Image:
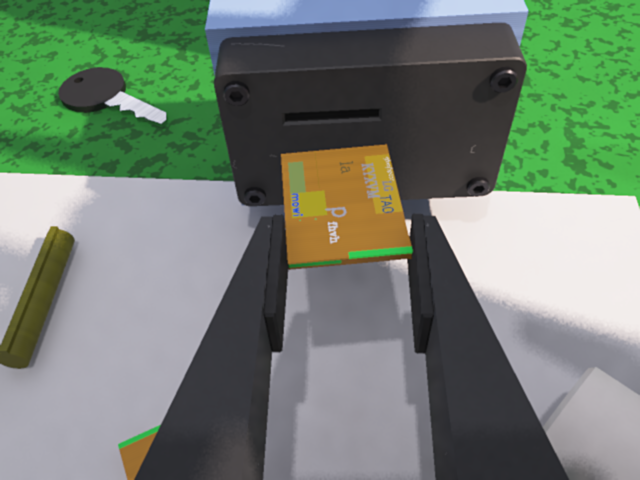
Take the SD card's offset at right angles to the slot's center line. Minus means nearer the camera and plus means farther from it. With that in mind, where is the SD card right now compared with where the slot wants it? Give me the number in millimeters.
-7.2 mm

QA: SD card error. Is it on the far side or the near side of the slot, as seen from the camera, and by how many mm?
Near side, 7.2 mm

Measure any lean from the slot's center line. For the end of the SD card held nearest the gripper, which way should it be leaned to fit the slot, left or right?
left

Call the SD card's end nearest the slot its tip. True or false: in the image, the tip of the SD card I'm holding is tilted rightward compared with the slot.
False

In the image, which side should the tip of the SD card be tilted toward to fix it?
Right
